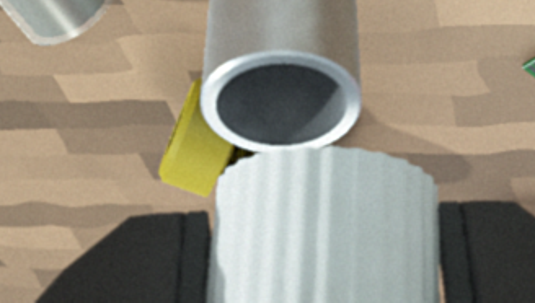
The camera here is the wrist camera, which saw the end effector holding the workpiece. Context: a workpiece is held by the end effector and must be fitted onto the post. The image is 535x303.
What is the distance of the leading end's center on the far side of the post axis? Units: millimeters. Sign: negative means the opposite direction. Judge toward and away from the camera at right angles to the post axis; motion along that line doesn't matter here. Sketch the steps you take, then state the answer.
Leading end at (328, 191), post at (281, 106)
Gap along the axis ≈ 12.3 mm
Pushed straight on, it lands at (326, 106)
Its miss has a component of 0.2 px further from the camera
Scale that way ≈ 5.17 px/mm
Offset = 0.2 / 5.17 = 0.0 mm
Answer: 0.0

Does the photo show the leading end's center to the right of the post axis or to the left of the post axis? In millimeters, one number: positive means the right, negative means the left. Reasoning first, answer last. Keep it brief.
Leading end at (328, 191), post at (281, 106)
Gap along the axis ≈ 12.3 mm
Pushed straight on, it lands at (326, 106)
Its miss has a component of 44.6 px to the right
Scale that way ≈ 8.2 px/mm
Offset = 44.6 / 8.2 = 5.4 mm
Answer: +5.4

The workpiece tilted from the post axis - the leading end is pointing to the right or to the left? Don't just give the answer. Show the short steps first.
Leading end at (328, 191)
10 mm back along its center line: (324, 279)
If it were straight, that would be at (330, 270)
The difference has a component of 5.4 px to the left
At about 9.28 px/mm, that's 5.4 / 9.28 = 0.6 mm
Its rear end leans asin(0.6 / 10) = 3° that way, so its leading end points to the right
Answer: Right

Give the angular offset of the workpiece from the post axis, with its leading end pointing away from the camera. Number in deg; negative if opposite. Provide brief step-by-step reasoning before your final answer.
If it were straight, the workpiece would be seen about 56° from end-on
It's seen about 69° from end-on
Its rear end leans 69 - 56 = 13° further from the camera, so its leading end points nearer to the camera
Answer: -13
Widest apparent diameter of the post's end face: 161 px
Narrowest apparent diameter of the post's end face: 101 px
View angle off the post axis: 51 degrees
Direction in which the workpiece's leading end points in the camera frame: [0.01, -0.81, 0.59]
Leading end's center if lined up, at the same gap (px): (280, 192)
